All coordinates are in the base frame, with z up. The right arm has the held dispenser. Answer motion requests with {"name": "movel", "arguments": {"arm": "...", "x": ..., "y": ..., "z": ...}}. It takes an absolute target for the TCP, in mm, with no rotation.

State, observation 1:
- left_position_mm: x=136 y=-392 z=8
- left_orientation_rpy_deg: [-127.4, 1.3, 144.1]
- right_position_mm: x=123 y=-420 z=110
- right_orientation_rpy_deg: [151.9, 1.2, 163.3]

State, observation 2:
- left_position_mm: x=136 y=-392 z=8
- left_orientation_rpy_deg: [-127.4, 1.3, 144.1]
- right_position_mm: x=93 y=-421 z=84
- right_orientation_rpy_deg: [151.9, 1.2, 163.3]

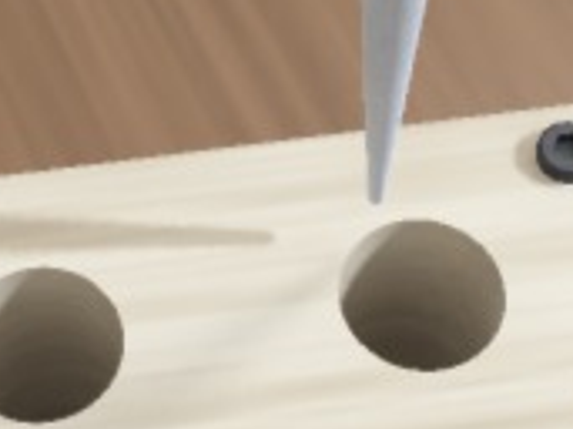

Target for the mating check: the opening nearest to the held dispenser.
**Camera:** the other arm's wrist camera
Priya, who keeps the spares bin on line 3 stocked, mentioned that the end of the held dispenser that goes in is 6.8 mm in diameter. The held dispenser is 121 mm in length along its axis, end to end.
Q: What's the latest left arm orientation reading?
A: [-127.4, 1.3, 144.1]

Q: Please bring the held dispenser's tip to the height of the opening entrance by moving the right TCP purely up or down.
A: {"name": "movel", "arguments": {"arm": "right", "x": 93, "y": -421, "z": 78}}

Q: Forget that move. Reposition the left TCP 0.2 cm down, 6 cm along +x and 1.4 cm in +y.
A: {"name": "movel", "arguments": {"arm": "left", "x": 196, "y": -378, "z": 6}}
